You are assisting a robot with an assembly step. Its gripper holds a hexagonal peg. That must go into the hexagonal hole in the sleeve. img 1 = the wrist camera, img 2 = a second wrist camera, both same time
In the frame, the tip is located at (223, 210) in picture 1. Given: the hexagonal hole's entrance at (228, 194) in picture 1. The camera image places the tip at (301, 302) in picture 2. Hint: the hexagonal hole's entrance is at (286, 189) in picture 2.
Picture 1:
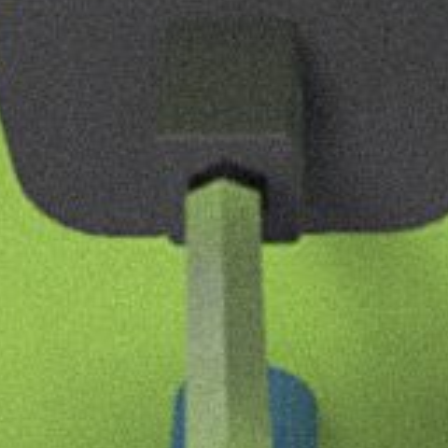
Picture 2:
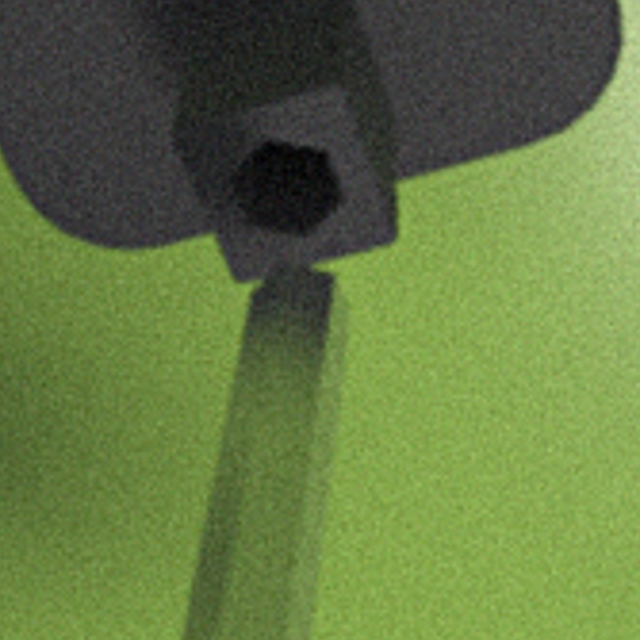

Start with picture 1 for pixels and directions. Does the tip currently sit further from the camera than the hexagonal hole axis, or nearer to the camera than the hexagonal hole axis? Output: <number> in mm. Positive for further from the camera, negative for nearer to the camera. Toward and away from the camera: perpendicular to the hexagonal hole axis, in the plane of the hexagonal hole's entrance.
-5.6

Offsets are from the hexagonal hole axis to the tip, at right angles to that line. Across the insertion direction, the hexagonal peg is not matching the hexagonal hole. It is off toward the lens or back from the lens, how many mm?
Toward the lens, 5.6 mm.

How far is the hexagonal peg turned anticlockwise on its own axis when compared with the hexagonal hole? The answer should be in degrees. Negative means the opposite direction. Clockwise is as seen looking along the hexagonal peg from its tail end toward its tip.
-1

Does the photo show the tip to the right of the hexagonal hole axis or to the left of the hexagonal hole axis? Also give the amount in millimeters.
0.4 mm left

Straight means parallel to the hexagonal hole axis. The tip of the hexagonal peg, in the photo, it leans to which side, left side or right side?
left

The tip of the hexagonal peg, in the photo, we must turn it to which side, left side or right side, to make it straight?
right
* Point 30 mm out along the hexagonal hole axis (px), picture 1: (212, 422)
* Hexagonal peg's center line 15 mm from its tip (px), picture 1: (226, 324)
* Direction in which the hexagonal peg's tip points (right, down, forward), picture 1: [-0.07, -0.79, 0.61]
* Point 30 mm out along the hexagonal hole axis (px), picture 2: (269, 421)
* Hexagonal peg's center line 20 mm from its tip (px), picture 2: (273, 470)
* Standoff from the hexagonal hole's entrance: 8.1 mm
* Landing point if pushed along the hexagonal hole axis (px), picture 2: (304, 246)
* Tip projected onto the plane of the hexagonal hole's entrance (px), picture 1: (227, 154)

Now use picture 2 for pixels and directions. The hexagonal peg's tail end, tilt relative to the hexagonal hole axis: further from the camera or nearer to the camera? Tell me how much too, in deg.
2 degrees further

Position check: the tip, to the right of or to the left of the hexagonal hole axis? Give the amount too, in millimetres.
1.8 mm right

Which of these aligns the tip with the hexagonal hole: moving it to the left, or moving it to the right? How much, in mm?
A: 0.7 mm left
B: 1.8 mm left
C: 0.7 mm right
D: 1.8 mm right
B

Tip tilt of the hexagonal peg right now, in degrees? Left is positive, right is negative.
-4°

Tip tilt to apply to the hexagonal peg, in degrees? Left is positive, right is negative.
+4°
